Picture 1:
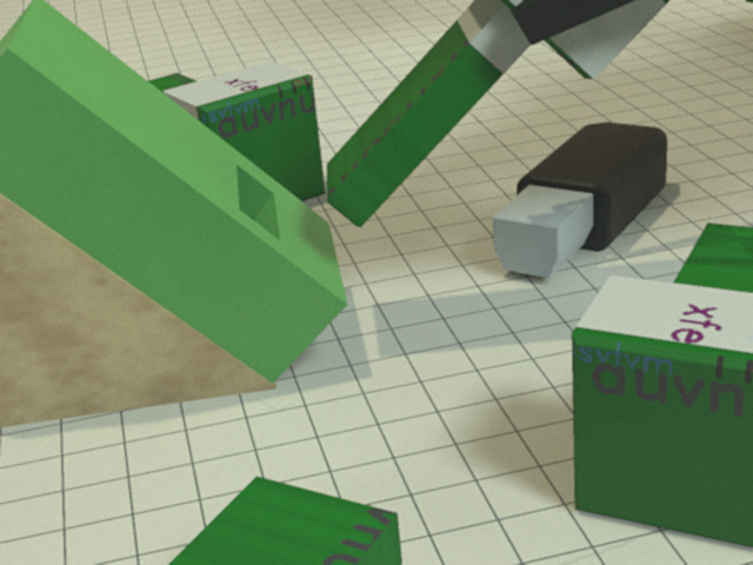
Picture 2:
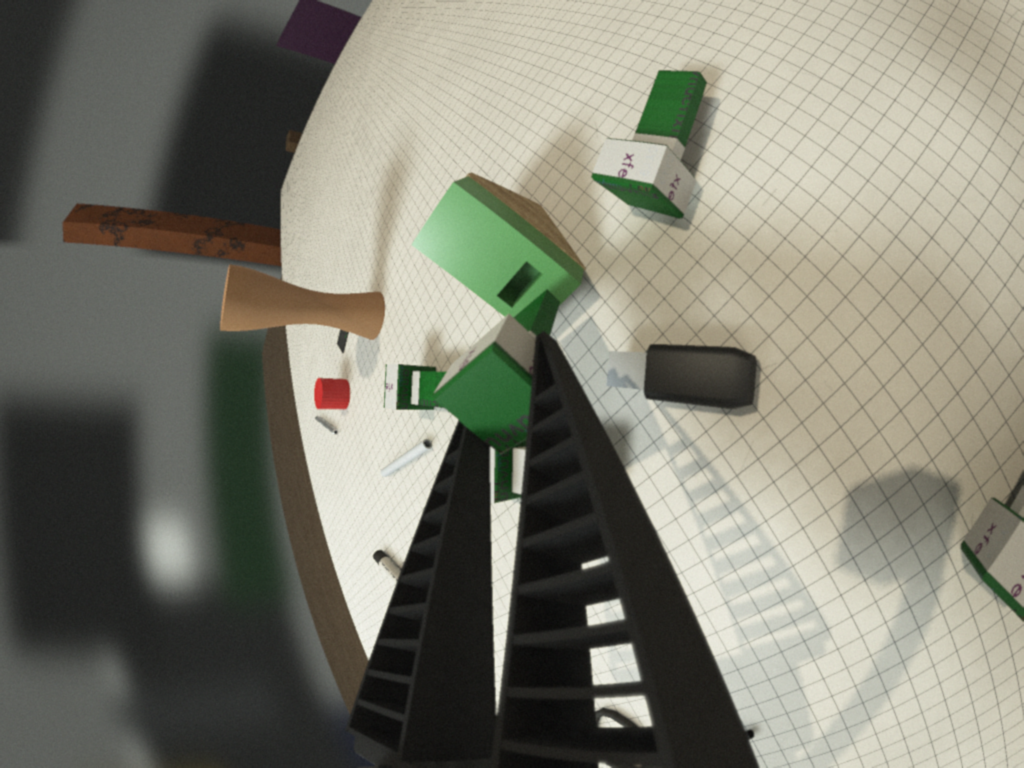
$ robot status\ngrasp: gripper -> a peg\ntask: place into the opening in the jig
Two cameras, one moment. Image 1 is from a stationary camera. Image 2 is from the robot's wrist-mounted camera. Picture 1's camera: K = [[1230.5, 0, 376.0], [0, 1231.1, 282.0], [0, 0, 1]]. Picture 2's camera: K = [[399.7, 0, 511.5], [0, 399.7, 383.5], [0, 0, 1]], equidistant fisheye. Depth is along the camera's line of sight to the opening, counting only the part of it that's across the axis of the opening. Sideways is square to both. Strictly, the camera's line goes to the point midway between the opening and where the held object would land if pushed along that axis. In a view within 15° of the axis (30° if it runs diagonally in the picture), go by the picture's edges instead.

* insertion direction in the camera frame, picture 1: [-0.67, 0.70, 0.25]
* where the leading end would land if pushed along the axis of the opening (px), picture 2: (539,300)
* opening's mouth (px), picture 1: (257,201)
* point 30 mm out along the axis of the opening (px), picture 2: (502,315)
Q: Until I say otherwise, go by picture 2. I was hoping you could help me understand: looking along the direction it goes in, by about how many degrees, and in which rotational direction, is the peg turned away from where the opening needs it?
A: 6° clockwise
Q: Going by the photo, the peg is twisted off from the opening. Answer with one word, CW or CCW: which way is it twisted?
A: CW
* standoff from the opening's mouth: 9.9 mm
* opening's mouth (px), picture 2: (519,285)
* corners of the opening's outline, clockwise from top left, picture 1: (236,164), (273,193), (280,240), (239,209)
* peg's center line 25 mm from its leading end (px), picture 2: (523,339)
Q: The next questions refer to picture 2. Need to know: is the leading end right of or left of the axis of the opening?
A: right
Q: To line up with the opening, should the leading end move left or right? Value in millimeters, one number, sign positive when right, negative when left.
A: -10.9
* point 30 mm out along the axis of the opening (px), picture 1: (371,74)
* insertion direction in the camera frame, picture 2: [0.22, -0.58, 0.78]
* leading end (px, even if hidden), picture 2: (536,309)
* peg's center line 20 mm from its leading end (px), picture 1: (416,114)
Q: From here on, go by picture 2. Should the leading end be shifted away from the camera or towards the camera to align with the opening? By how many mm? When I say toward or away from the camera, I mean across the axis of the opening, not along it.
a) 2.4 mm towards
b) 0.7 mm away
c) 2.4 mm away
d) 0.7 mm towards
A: a
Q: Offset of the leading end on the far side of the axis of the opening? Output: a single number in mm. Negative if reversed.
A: +2.4
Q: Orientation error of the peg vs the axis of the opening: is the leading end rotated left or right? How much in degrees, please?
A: 1° right
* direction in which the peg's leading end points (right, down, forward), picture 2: [0.23, -0.59, 0.78]
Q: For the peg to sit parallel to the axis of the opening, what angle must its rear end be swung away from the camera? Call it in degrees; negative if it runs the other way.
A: -1
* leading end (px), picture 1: (341,196)
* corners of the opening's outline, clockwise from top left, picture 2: (526,261), (542,274), (512,308), (496,295)
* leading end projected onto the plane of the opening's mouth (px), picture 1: (304,236)
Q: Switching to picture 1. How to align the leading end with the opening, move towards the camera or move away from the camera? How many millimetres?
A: 4.1 mm towards
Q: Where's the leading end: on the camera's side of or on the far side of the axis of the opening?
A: far side
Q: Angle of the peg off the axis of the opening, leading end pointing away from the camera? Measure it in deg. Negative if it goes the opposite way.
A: +1
